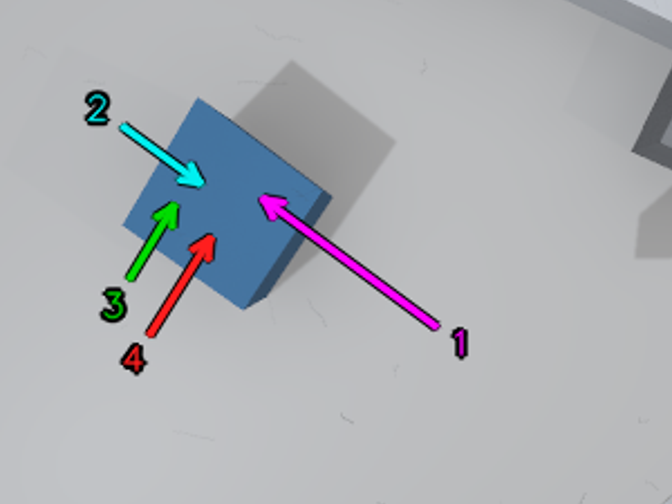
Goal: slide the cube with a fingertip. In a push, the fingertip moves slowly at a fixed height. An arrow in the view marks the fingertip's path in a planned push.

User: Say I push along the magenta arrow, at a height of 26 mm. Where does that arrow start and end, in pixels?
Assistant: From (435, 326) to (264, 199)

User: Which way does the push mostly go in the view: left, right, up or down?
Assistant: left

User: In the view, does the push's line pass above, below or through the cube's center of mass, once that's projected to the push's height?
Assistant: Above it

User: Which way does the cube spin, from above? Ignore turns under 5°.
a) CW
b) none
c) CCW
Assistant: c
